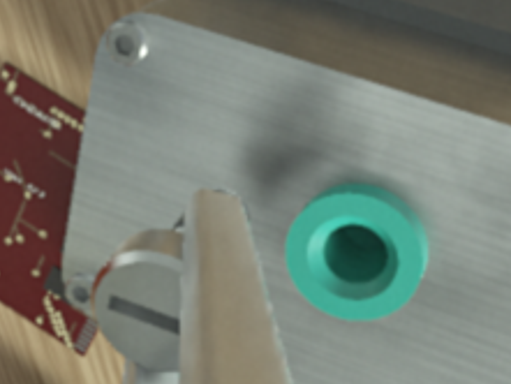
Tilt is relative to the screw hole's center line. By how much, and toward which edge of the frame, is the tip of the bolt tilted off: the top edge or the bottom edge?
5° toward the top edge
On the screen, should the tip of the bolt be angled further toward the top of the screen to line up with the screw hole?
No
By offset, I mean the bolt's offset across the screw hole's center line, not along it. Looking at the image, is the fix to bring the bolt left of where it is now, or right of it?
The fix is to bring it right.
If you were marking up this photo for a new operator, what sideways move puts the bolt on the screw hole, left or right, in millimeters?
Right, 20 mm
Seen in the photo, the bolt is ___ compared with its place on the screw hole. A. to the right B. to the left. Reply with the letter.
B
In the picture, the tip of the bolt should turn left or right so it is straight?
right
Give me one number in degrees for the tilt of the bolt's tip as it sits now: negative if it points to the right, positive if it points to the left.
+2°
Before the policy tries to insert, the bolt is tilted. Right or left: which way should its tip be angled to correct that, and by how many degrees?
Right, 2 degrees
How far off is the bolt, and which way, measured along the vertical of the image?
7 mm toward the top
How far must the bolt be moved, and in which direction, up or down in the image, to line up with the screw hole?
7 mm down
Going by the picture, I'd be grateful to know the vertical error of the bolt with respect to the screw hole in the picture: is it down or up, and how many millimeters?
Up, 7 mm
